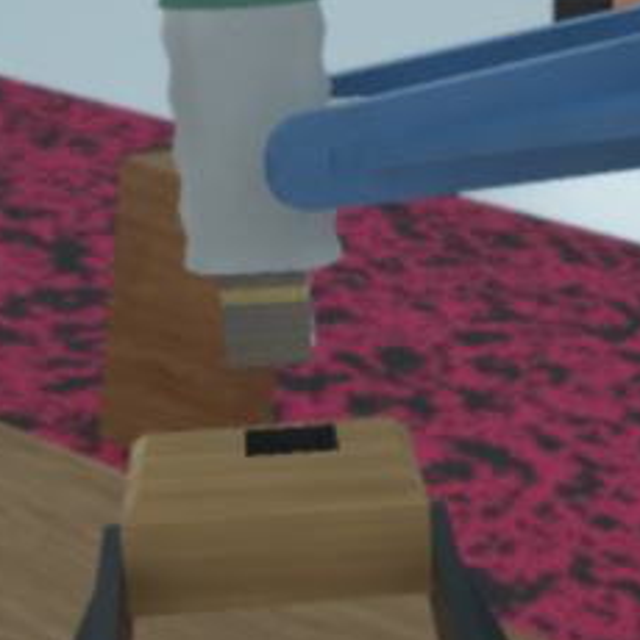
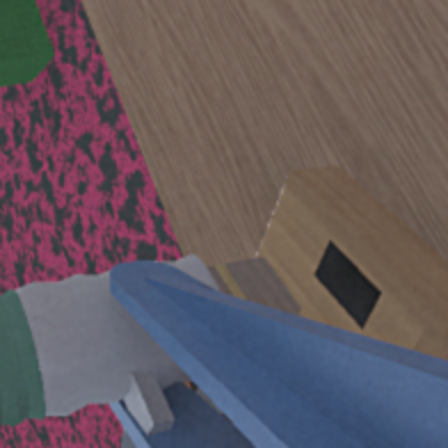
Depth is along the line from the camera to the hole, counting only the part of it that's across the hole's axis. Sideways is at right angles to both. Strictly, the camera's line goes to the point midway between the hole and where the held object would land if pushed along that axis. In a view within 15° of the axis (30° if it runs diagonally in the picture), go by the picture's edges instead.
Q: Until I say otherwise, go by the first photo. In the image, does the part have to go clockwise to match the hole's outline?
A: No.

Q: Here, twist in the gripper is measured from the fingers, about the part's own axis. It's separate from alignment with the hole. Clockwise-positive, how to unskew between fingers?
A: -30°

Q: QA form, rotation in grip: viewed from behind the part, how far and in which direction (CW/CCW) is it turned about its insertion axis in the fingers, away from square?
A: 30° CW

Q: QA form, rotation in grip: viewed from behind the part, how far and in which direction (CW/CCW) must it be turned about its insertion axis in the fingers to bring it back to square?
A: 30° CCW

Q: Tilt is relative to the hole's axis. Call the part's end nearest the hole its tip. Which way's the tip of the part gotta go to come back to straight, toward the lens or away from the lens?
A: Toward

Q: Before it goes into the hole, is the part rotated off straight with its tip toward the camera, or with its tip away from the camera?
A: It's rotated with its tip away from the camera.

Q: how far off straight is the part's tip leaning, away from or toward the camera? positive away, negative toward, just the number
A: +2°

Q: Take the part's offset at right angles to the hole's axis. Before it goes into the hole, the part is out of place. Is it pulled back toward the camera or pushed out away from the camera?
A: Pulled back

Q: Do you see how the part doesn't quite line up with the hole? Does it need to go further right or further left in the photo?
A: It needs to go further right.

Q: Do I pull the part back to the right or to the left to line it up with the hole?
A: right
